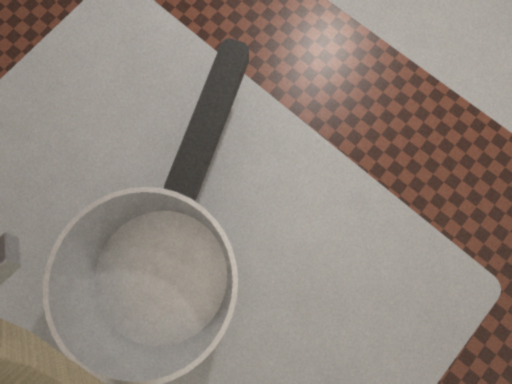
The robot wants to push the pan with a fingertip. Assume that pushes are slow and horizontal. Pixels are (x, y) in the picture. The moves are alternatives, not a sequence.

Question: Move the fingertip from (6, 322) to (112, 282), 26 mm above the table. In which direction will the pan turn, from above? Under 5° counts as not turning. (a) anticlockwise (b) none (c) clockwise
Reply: b

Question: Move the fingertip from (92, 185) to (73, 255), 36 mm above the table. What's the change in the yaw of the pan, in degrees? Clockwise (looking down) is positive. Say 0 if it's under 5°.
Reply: -21

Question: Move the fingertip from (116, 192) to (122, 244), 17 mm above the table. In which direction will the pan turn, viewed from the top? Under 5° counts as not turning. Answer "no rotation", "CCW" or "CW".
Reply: CCW

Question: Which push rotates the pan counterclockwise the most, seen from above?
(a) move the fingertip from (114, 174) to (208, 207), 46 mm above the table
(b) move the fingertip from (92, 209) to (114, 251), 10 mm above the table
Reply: (b)
